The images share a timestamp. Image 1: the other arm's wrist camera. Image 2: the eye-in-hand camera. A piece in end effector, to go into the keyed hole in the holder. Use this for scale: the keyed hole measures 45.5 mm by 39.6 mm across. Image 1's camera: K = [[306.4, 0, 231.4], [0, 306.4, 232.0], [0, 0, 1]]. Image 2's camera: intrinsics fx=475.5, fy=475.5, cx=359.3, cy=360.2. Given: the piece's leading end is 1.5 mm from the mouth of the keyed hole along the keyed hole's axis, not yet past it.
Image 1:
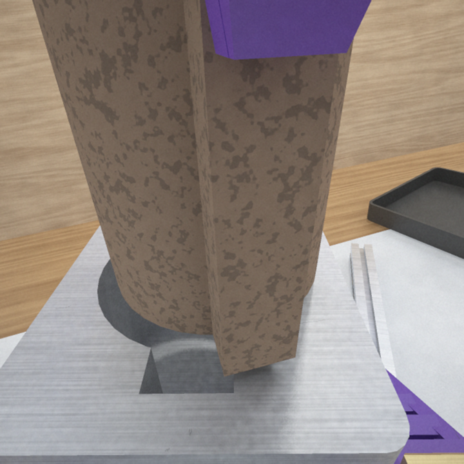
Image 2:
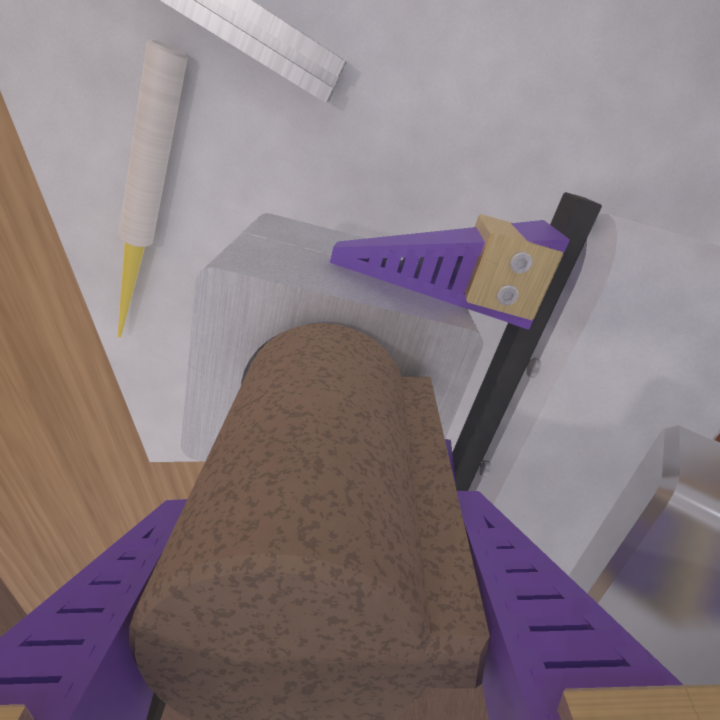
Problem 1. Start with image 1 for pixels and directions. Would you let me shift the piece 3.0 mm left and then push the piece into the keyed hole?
No. Twist the piece 15.5° clockwise, as seen from its rear end. Then make that move, and guide it straight in.
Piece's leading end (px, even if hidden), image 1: (217, 260)
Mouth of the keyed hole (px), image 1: (202, 265)
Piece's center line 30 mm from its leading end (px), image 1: (207, 93)
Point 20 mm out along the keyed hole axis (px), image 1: (193, 170)
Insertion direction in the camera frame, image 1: [0.02, 0.84, 0.54]
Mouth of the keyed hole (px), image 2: (322, 400)
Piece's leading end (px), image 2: (325, 393)
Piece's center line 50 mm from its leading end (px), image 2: (296, 575)
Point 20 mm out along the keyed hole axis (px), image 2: (313, 452)
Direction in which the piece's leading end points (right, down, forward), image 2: [0.02, -0.46, 0.89]
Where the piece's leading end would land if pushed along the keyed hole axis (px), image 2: (326, 390)
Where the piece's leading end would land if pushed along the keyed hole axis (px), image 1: (218, 266)
